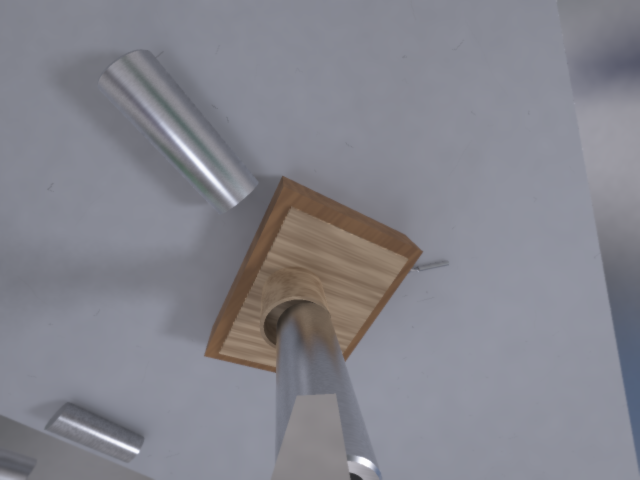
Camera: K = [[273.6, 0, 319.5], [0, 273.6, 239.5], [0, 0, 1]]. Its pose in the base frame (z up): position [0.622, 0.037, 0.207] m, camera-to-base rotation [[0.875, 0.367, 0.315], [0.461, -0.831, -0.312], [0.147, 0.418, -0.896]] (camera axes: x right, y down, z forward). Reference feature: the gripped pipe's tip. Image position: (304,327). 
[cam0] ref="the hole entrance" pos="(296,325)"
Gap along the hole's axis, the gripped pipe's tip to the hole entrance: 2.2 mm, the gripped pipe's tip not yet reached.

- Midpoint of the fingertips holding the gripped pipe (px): (321,439)
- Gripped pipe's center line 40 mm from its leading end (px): (313,384)
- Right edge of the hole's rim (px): (327,320)
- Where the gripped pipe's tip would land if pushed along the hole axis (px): (304,324)
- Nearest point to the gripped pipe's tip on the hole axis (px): (296,328)
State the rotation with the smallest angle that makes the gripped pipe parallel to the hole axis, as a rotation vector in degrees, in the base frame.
[7, 4, 0]
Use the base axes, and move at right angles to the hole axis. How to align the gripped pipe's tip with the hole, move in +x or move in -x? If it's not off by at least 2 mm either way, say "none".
-x
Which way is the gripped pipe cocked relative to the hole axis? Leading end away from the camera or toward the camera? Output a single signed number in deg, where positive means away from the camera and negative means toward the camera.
8
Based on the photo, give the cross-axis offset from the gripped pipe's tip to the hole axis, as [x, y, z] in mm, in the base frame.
[-3.8, -2.4, 0.0]
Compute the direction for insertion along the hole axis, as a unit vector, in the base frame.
[0.00, 0.00, -1.00]
